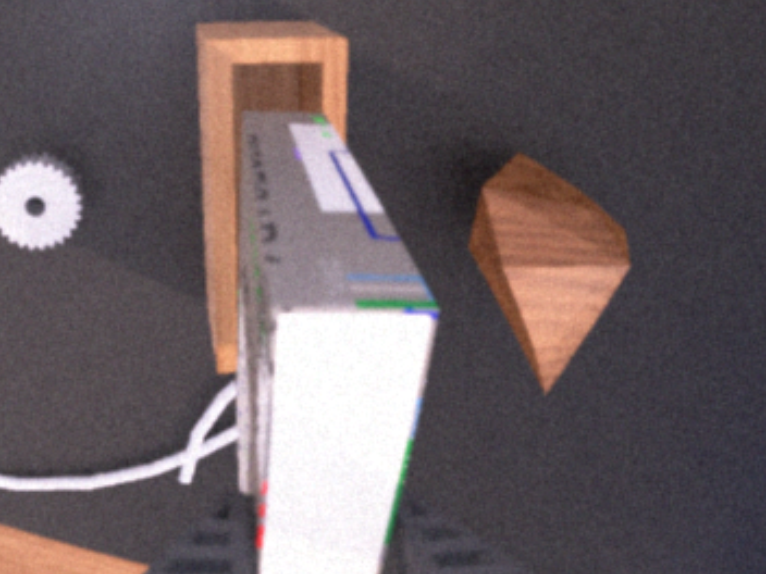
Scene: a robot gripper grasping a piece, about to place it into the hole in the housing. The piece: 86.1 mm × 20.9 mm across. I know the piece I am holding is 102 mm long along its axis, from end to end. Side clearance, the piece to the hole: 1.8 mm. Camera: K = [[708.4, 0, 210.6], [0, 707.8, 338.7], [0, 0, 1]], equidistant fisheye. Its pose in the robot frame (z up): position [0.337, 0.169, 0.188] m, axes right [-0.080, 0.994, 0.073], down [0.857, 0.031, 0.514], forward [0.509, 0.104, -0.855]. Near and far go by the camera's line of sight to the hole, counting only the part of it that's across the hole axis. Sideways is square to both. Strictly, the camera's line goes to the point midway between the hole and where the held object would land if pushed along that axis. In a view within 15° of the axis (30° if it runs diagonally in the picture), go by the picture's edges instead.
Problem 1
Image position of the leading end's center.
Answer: x=277, y=264

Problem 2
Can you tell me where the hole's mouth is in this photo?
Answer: x=277, y=218

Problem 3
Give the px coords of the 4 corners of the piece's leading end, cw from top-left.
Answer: x=242, y=111, x=324, y=113, x=303, y=390, x=236, y=390

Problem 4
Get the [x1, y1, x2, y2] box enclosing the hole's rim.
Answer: [231, 61, 323, 354]

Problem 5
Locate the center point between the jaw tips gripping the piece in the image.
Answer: x=315, y=500

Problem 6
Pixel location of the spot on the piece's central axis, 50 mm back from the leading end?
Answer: x=294, y=365

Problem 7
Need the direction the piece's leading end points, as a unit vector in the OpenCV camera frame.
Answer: [0.00, -0.53, 0.85]

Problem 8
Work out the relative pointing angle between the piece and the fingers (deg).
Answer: 0°

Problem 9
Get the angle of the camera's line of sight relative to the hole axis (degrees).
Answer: 23°

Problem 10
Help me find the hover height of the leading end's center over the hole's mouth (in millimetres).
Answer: 10 mm

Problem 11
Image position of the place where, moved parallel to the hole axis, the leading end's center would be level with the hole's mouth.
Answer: x=271, y=249

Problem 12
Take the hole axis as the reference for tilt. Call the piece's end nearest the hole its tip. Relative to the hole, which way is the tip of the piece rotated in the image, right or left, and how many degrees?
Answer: Right, 4 degrees

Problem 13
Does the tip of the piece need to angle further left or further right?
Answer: Further left

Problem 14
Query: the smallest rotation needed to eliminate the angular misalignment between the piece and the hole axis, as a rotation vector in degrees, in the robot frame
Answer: [-4, -1, 0]

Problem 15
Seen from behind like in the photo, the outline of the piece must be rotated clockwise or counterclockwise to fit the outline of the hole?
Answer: counterclockwise

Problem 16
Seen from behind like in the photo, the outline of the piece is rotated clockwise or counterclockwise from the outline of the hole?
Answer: clockwise

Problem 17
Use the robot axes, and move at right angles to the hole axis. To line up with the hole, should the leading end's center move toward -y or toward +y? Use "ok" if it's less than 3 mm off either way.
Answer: ok

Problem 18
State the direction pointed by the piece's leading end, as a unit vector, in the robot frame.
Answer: [-0.02, 0.08, -1.00]

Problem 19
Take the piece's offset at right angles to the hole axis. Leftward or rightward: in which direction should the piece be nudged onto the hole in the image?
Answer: Rightward

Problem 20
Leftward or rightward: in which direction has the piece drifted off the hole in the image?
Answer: Leftward

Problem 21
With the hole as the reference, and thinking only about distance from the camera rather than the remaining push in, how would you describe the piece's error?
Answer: Further from the camera than the target

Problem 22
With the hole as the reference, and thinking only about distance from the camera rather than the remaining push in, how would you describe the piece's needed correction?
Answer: Closer to the camera
